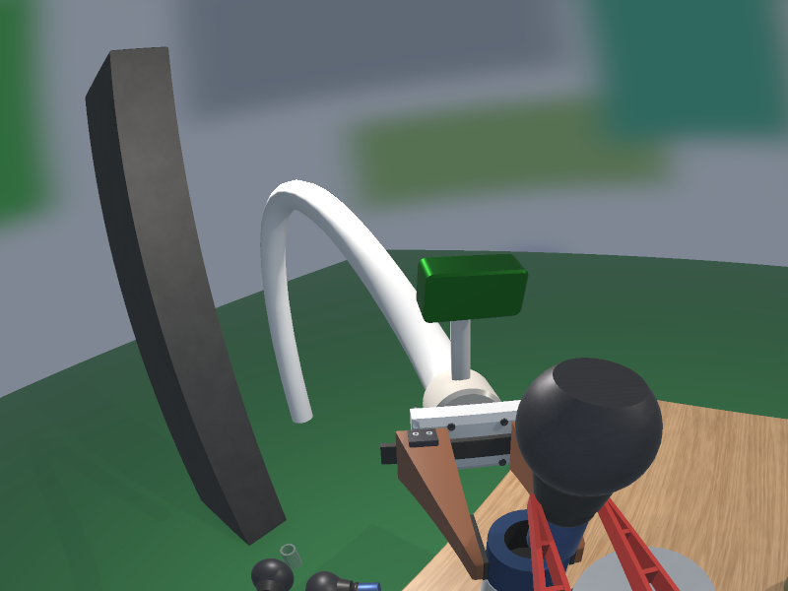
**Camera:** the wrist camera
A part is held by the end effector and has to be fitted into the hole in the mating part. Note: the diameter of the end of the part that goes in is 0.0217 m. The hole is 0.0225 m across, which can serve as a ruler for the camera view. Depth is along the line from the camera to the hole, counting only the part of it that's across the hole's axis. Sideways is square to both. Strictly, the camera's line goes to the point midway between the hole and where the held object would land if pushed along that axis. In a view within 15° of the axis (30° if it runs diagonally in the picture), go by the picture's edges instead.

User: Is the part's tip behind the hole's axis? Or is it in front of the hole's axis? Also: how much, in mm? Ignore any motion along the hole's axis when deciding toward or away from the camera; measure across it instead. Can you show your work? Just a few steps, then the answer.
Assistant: Tip at (552, 541), hole at (531, 538)
Gap along the axis ≈ 1.8 mm
Pushed straight in, it lands at (551, 544)
Its miss has a component of 3.0 px toward the viewer
Scale that way ≈ 1.74 px/mm
Offset = 3.0 / 1.74 = 1.7 mm
Answer: 1.7 mm in front
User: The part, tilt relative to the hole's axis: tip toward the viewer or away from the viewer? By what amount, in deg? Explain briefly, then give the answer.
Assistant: If it were straight, the part would be seen about 44° from end-on
It's seen about 42° from end-on
Its tail end leans 44 - 42 = 2° toward the viewer, so its tip points away from the viewer
Answer: 2 degrees away
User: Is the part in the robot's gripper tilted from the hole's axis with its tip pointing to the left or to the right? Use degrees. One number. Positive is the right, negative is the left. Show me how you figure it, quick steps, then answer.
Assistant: Tip at (552, 541)
50 mm back along its center line: (583, 447)
If it were straight, that would be at (573, 442)
The difference has a component of 10.5 px to the right
At about 2.86 px/mm, that's 10.5 / 2.86 = 3.7 mm
Its tail end leans asin(3.7 / 50) = 4° that way, so its tip points to the left
Answer: -4
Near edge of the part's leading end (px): (548, 560)
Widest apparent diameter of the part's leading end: 50 px
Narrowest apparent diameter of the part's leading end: 37 px
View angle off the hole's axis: 44 degrees
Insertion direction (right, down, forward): [0.04, 0.96, 0.29]
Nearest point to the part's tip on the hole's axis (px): (531, 535)
